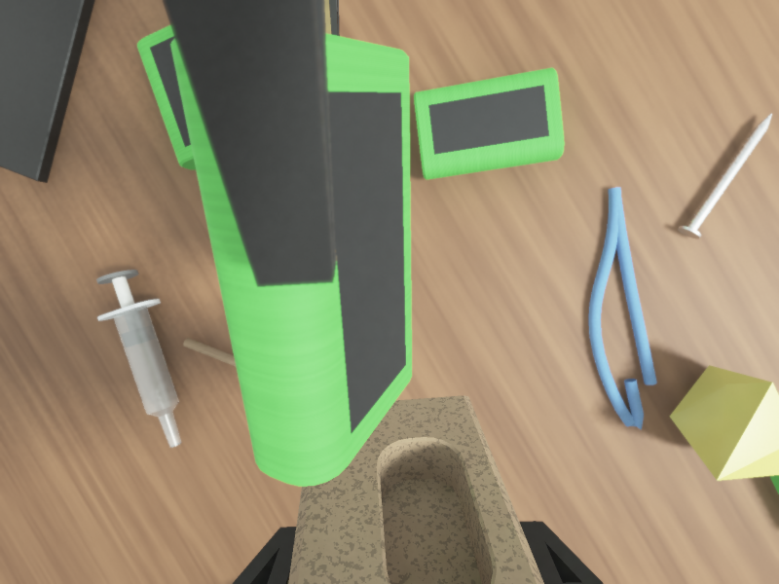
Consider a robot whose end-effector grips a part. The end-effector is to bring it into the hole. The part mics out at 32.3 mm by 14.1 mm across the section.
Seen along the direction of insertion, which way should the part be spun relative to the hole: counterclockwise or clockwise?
It should be spun counterclockwise.

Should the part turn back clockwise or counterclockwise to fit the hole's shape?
counterclockwise

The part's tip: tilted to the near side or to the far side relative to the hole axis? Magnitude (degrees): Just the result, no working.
1 degree to the far side

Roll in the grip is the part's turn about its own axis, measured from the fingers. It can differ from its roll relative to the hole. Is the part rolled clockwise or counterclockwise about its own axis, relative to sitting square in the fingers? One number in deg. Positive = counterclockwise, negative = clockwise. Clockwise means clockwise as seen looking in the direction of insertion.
-30

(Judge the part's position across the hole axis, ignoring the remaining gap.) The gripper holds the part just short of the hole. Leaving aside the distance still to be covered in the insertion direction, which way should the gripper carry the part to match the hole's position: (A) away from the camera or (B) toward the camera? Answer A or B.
A

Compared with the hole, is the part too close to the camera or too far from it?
Too close
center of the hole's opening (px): x=428, y=506
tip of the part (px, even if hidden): x=343, y=410
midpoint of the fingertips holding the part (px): x=315, y=225
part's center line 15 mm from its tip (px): x=336, y=328
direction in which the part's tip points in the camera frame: [0.03, 0.92, 0.40]
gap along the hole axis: 23.0 mm
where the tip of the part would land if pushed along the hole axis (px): x=352, y=513
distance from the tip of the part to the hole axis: 14.0 mm
